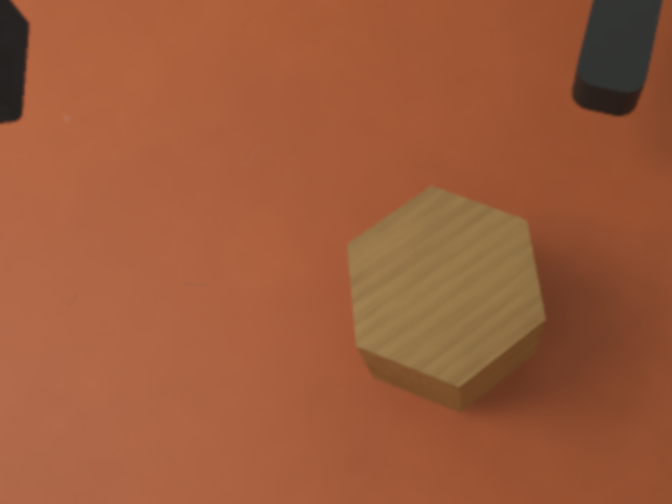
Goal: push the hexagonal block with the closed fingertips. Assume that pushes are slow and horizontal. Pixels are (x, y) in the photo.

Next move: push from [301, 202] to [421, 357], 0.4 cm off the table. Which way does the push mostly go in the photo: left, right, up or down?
down

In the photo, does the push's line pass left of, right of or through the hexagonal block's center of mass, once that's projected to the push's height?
Left of it

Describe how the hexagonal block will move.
It slides, and turns counterclockwise by about 45° (seen from above).
